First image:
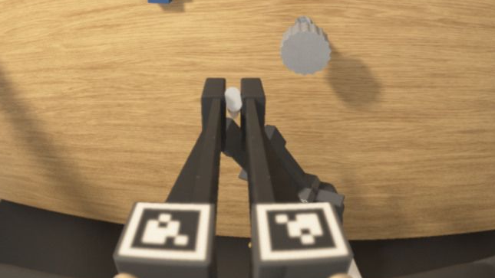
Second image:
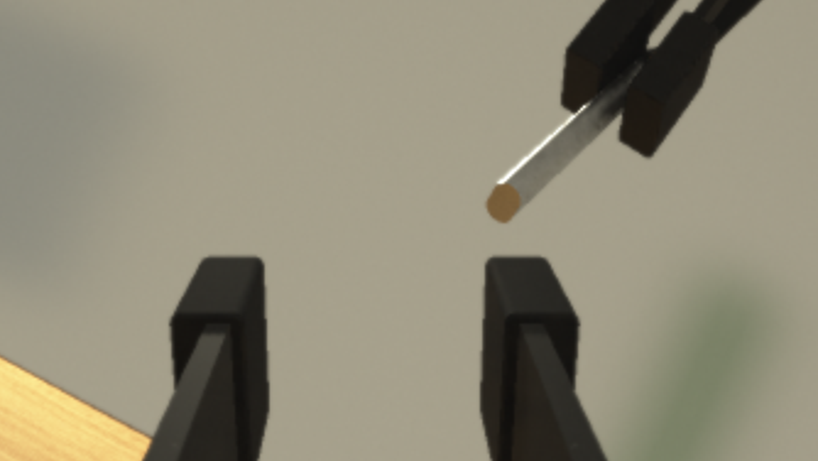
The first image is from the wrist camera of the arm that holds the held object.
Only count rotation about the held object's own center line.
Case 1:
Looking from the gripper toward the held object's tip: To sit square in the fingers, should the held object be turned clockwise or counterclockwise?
clockwise
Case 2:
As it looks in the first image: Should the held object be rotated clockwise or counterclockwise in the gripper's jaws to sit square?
clockwise
